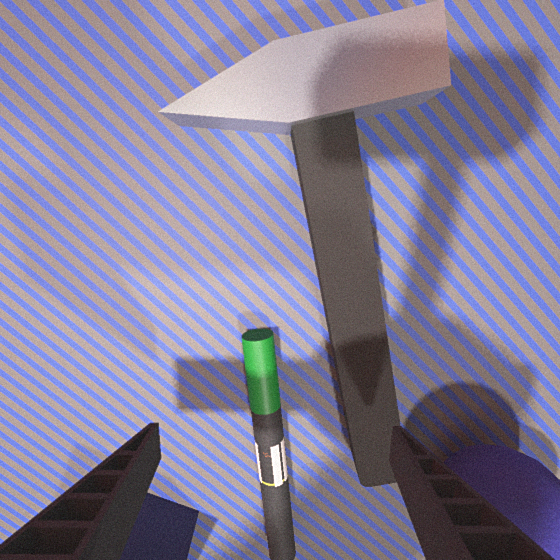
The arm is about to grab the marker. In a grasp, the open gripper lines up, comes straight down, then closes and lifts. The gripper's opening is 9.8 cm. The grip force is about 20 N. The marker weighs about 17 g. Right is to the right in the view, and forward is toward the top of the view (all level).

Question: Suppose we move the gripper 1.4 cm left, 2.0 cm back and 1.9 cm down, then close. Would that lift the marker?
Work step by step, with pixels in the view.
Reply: Open fingertips: [147, 448] and [346, 451]
Their height above the table: 2.4 cm
Way in: clear.
Between the pads: nothing. They close 0.8 cm short of it.
Answer: No.

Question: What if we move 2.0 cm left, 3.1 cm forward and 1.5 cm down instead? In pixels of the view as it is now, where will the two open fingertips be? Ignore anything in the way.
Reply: [120, 356] and [340, 360]
